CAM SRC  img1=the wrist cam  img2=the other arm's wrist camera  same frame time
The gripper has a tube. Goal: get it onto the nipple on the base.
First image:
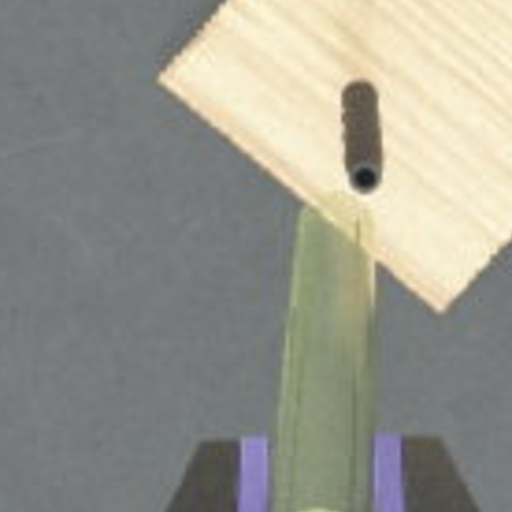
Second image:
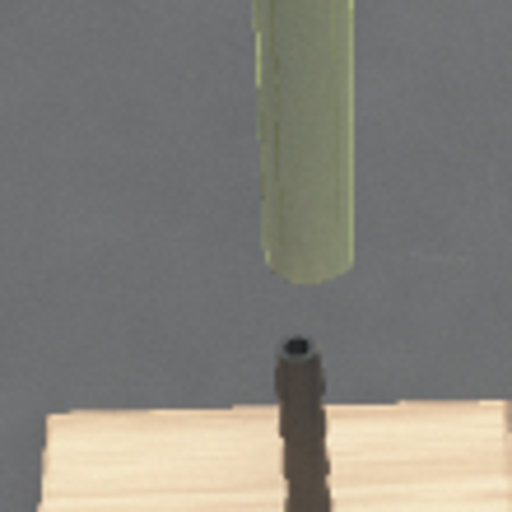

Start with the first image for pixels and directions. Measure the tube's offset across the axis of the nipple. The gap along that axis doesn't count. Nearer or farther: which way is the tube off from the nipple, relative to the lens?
Farther
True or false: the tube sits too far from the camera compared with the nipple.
True
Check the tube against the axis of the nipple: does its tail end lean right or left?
left
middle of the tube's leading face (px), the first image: (335, 226)
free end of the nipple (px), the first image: (365, 178)
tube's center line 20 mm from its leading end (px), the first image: (330, 325)
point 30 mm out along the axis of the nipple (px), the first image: (375, 318)
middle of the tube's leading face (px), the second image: (309, 256)
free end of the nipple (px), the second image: (297, 347)
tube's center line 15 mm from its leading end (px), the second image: (306, 125)
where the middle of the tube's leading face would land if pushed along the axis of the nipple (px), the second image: (313, 320)
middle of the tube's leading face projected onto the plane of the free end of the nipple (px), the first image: (334, 192)
